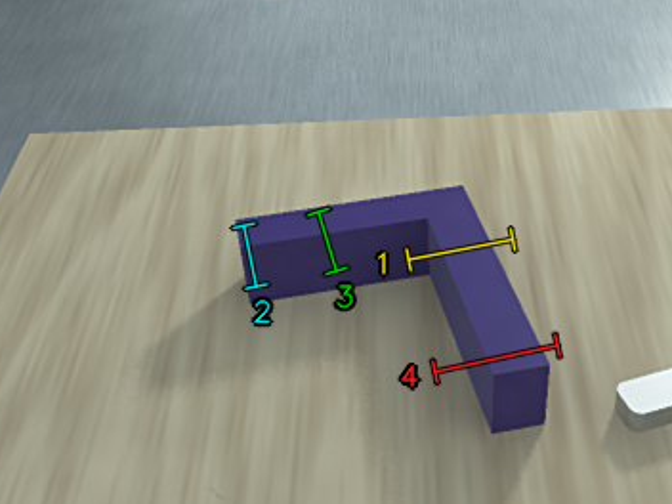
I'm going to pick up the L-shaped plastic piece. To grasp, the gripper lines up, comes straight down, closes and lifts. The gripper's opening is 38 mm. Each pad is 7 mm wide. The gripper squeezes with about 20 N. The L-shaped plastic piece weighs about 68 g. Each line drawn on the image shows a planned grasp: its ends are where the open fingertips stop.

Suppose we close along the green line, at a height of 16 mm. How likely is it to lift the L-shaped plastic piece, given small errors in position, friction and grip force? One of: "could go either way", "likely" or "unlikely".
likely
